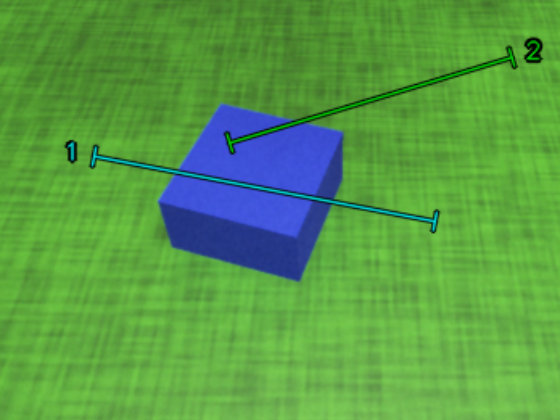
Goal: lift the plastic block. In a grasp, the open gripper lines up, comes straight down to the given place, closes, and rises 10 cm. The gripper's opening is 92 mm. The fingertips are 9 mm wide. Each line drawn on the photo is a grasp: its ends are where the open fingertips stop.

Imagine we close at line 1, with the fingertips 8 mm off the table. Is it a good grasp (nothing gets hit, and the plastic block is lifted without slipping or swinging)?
Yes
